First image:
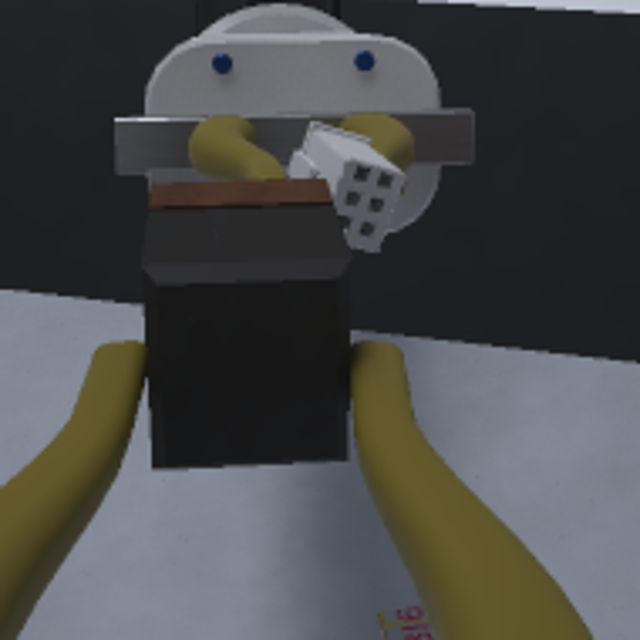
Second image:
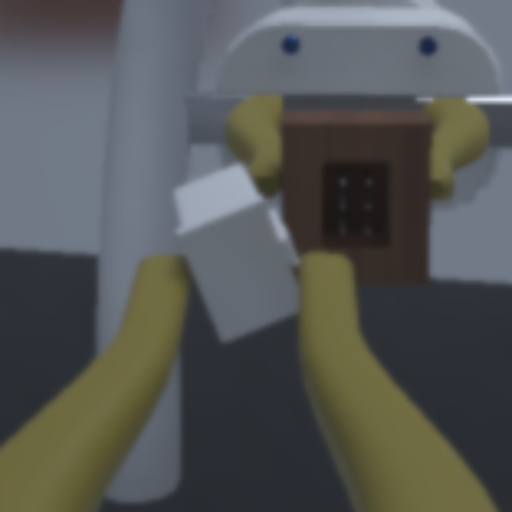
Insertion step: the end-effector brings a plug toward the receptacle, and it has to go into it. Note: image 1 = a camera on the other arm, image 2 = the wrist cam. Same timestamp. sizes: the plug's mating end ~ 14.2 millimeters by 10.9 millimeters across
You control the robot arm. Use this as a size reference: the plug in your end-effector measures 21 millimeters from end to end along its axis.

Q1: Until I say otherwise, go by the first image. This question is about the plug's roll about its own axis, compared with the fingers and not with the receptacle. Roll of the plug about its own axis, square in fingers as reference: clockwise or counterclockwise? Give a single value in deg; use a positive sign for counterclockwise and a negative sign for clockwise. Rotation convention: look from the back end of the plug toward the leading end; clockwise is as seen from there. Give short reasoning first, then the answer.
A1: Across its leading end, its midline runs from [348, 246] to [378, 165]
Square in the fingers, that would run from [362, 247] to [363, 163]
So it's rolled about 20° counterclockwise
=> 20

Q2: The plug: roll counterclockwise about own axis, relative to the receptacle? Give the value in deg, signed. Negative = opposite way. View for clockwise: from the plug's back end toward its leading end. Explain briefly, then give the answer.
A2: Across its leading end, its midline runs from [348, 246] to [378, 165]
Matched to the receptacle, that would run from [362, 247] to [363, 163]
So it's rolled about 20° counterclockwise
=> 20
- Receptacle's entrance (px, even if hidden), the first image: [241, 270]
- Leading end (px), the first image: [363, 206]
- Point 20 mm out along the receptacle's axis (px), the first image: [237, 219]
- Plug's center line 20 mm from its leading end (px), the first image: [327, 172]
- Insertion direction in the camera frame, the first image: [0.08, 0.34, -0.94]
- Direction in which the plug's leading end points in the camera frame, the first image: [0.26, 0.29, -0.92]
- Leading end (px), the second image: [223, 219]
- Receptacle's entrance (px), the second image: [356, 204]
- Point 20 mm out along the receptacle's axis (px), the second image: [364, 239]
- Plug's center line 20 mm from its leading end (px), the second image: [241, 268]
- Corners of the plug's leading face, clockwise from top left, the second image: [169, 190], [241, 161], [275, 248], [205, 276]
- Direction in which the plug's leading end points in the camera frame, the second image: [-0.20, -0.21, 0.96]
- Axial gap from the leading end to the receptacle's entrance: 18.0 mm
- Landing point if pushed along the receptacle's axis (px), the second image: [231, 190]
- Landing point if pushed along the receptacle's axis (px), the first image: [380, 250]

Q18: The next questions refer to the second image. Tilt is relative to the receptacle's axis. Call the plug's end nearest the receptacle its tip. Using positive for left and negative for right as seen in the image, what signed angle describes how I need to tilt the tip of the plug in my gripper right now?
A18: -10°
